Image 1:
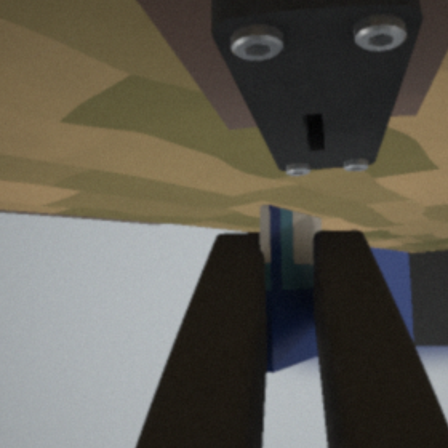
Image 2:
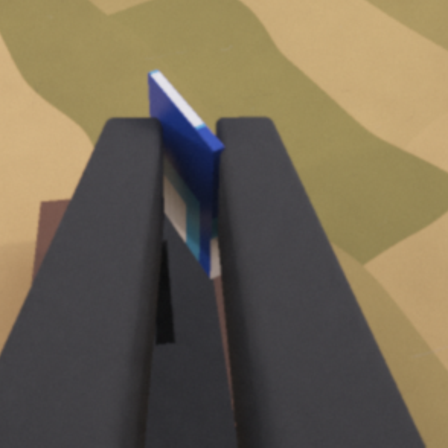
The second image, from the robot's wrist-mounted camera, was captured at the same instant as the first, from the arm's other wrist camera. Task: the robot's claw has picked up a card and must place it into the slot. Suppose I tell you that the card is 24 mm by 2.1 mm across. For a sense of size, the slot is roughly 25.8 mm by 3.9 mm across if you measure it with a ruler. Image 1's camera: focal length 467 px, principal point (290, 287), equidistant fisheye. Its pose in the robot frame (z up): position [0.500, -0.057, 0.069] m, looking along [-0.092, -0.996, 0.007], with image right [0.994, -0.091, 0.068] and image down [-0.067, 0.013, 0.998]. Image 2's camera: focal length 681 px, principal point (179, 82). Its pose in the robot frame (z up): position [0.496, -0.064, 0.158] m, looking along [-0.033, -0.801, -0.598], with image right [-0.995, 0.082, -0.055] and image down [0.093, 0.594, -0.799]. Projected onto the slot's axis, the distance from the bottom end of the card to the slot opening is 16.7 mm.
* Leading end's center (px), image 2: (184, 233)
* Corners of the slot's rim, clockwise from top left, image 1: (302, 115), (322, 113), (325, 150), (309, 151)
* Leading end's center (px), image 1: (293, 212)
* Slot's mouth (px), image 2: (161, 288)
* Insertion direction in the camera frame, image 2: [0.06, 0.80, 0.60]
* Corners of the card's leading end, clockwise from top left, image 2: (153, 196), (162, 193), (220, 275), (210, 279)
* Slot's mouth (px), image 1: (315, 135)
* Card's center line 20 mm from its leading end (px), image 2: (184, 158)
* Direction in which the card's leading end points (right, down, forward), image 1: [-0.02, -1.00, -0.01]
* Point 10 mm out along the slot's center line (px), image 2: (157, 258)

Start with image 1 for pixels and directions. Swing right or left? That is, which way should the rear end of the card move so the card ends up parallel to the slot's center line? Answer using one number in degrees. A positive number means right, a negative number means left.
2

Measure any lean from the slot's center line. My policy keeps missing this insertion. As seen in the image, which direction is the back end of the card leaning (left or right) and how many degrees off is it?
Left, 2 degrees
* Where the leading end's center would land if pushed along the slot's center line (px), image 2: (188, 285)
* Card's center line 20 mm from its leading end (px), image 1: (296, 306)
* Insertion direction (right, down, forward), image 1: [-0.07, -1.00, -0.01]
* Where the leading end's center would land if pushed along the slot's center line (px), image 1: (288, 137)

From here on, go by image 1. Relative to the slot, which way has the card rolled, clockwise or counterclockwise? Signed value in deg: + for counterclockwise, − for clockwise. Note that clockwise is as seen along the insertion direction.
23
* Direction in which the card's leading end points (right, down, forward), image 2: [0.01, 0.81, 0.59]

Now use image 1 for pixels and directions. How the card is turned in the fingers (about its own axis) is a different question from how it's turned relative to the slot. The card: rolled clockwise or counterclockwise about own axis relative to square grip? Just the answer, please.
Counterclockwise
